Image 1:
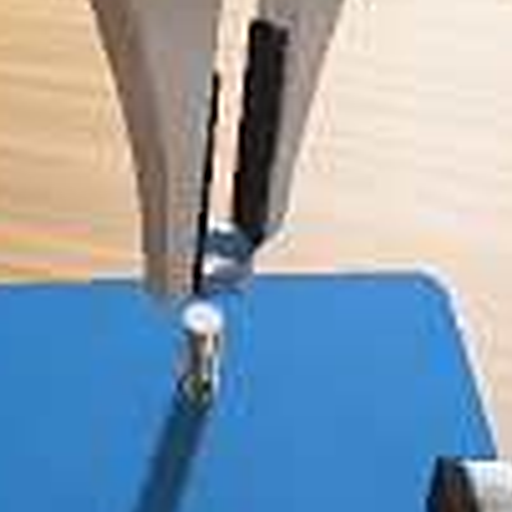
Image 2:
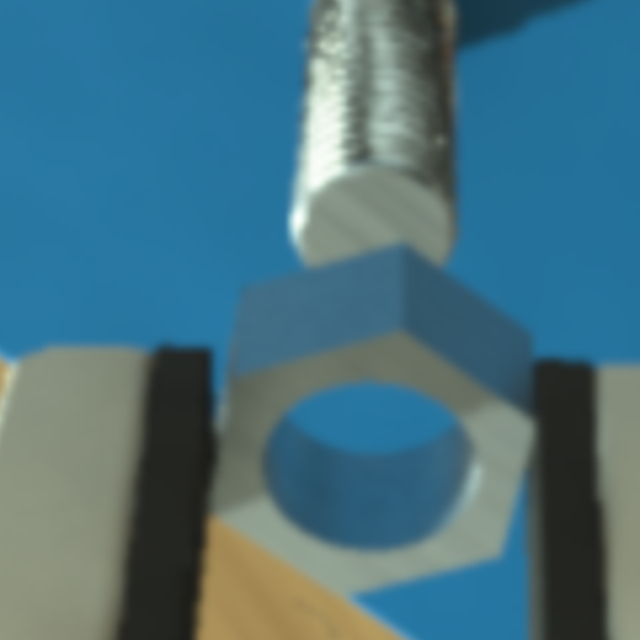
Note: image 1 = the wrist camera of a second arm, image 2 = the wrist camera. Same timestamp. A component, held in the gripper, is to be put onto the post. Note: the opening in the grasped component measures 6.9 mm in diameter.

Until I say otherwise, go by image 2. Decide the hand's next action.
Shift the component 1.2 mm away from the camera. Then guide it straight on.
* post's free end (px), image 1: [203, 318]
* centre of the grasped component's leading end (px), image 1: [213, 273]
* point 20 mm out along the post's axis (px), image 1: [212, 213]
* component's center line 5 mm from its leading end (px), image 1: [216, 247]
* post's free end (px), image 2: [375, 234]
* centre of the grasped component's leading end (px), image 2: [373, 372]
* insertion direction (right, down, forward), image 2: [0.02, -0.65, 0.76]
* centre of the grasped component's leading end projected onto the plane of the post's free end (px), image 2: [378, 206]
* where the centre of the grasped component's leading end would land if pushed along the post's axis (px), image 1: [208, 322]
